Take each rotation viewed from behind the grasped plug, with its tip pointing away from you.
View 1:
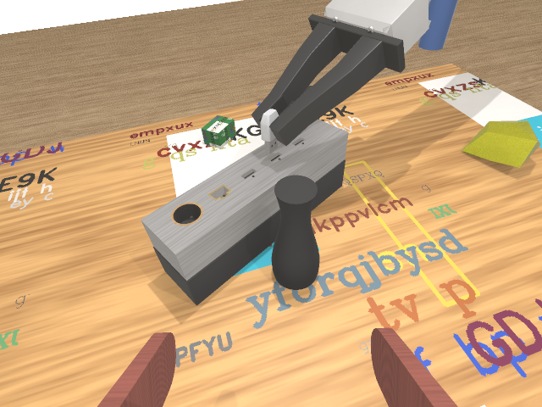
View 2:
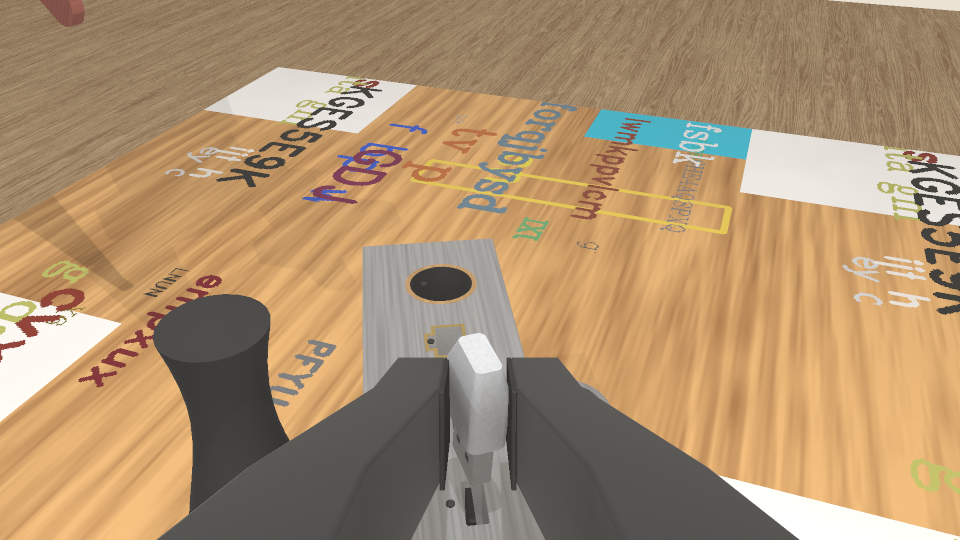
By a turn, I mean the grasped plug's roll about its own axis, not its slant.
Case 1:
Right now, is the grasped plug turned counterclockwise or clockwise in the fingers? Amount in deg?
21° counterclockwise
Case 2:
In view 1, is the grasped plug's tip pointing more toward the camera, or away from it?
Away
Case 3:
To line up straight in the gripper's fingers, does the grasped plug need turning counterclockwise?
No
